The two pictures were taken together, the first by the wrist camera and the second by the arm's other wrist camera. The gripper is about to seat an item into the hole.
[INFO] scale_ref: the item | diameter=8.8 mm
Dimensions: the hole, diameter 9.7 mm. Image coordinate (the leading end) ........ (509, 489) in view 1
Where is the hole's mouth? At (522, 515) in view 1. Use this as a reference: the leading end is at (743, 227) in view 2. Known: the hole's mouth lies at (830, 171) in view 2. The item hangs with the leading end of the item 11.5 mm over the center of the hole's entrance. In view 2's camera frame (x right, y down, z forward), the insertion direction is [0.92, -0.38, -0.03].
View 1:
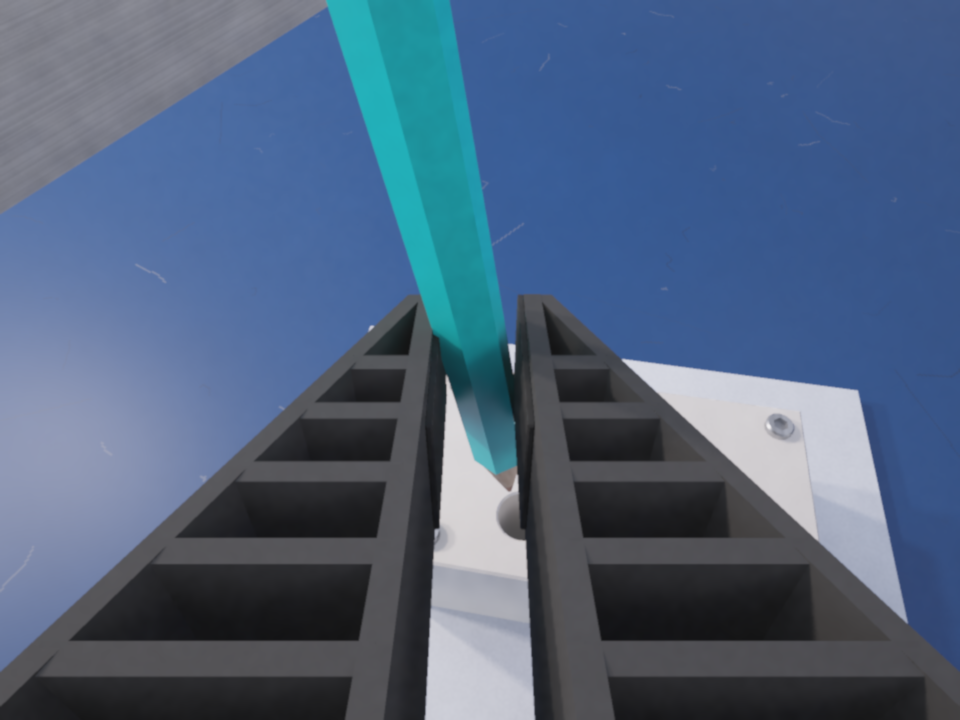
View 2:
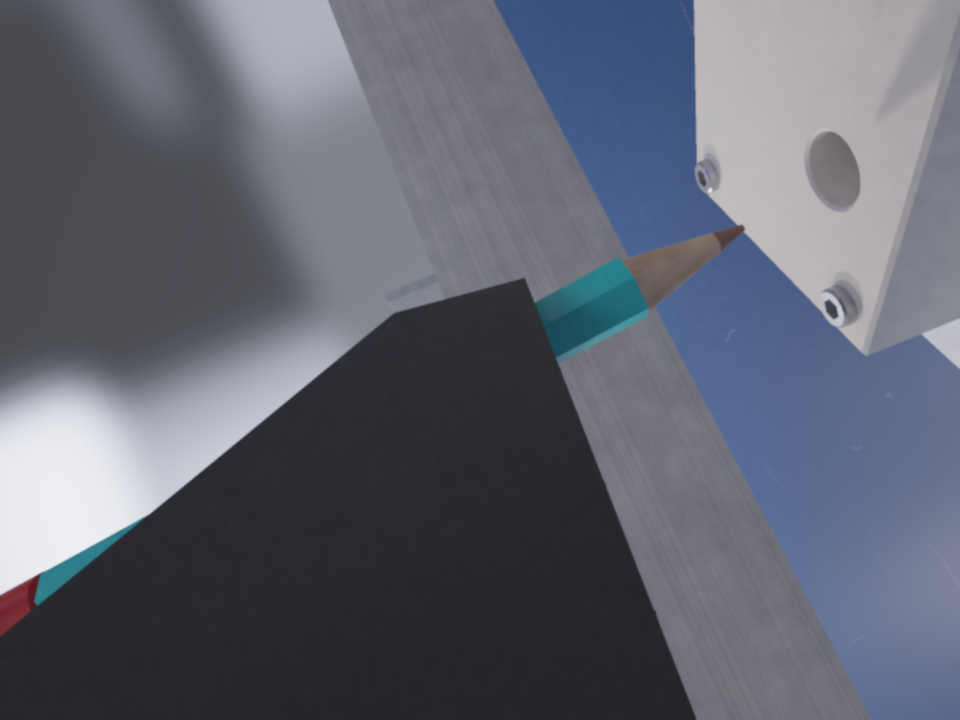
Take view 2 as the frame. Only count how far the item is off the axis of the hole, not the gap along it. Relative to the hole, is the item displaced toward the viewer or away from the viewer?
Away from the viewer

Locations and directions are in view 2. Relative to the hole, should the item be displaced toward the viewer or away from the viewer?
Toward the viewer

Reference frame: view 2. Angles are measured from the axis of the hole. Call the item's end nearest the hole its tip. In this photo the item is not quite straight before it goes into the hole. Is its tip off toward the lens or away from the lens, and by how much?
Toward the lens, 4°

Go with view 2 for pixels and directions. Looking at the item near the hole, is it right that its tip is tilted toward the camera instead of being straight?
Yes

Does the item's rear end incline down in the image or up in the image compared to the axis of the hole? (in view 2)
down

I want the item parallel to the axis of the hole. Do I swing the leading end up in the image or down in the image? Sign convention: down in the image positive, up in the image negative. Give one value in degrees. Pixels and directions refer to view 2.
6
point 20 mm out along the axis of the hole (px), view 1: (528, 469)
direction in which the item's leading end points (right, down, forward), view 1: [0.14, 0.58, 0.80]
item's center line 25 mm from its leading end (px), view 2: (566, 323)
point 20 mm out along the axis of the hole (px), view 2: (677, 234)
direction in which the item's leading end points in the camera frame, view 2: [0.87, -0.47, -0.11]
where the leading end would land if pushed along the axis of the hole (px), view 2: (829, 192)
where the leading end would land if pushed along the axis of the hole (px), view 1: (507, 514)
